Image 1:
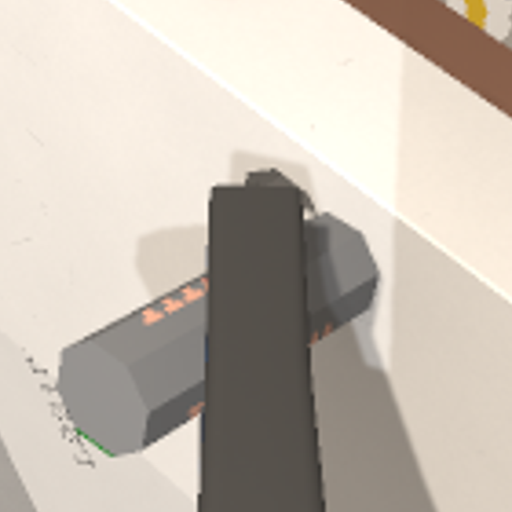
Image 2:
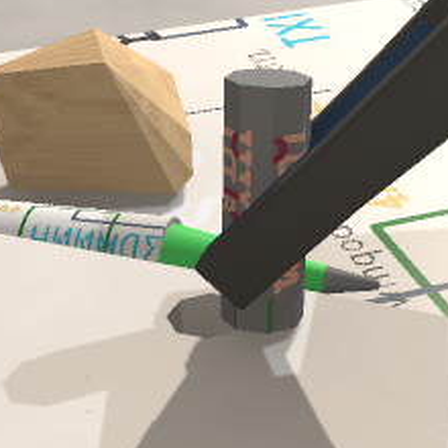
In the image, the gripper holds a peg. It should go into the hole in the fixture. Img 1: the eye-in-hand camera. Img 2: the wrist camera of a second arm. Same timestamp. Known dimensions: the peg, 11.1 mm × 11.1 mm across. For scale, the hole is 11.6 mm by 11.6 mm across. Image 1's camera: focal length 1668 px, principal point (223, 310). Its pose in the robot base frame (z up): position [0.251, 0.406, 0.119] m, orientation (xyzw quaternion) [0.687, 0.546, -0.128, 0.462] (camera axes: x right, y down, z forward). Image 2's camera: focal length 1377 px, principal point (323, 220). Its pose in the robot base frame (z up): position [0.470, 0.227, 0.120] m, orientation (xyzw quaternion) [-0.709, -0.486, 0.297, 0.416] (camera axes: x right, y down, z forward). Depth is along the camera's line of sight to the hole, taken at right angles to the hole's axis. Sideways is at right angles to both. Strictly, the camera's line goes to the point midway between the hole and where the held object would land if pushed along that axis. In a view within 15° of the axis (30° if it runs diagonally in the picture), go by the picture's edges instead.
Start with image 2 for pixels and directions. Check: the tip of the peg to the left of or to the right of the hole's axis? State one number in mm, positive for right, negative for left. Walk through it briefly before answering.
Tip at (262, 316), hole at (208, 315)
Gap along the axis ≈ 1.2 mm
Pushed straight in, it lands at (262, 323)
Its miss has a component of 53.3 px right
Scale that way ≈ 6.89 px/mm
Offset = 53.3 / 6.89 = 7.7 mm
Final answer: 7.7
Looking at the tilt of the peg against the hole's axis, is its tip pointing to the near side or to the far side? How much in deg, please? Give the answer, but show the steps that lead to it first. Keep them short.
If it were straight, the peg would be seen about 58° from end-on
It's seen about 67° from end-on
Its tail end leans 67 - 58 = 9° to the far side, so its tip points to the near side
Final answer: Near side, 9 deg
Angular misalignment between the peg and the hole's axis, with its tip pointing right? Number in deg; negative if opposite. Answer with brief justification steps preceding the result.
Tip at (262, 316)
30 mm back along its center line: (267, 115)
If it were straight, that would be at (253, 127)
The difference has a component of 15.5 px right
At about 7.38 px/mm, that's 15.5 / 7.38 = 2.1 mm
Its tail end leans asin(2.1 / 30) = 4° that way, so its tip points left
Final answer: -4
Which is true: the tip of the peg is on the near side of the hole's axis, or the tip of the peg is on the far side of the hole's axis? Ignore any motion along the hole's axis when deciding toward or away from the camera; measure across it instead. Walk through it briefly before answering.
Image 2: tip at (262, 316), hole at (208, 315)
Image 1: tip at (333, 265), hole at (282, 218)
Let g be the gap along the axis, d the offset away from image 2's camera, and s the offset to the right in image 2
s ≈ 7.7 mm
In image 2 it looks -0.8 mm out along the axis: 0.85 g + 0.53 d - 0.01 s = -0.8
In image 1 it looks -1.6 mm out along the axis: 0.81 g - 0.35 d - 0.47 s = -1.6
Solving: g = 1.1 mm, d = -3.2 mm
Final answer: Near side
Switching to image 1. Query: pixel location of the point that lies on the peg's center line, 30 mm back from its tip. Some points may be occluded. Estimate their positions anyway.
(140, 377)
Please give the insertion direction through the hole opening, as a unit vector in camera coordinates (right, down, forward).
[0.68, -0.49, 0.54]
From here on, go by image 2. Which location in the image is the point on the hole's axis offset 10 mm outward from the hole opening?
(204, 256)
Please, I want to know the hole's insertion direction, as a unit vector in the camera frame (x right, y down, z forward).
[0.02, 0.88, 0.48]
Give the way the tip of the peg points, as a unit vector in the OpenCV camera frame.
[-0.04, 0.95, 0.32]
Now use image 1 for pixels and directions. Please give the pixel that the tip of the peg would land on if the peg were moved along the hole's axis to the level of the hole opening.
(340, 259)
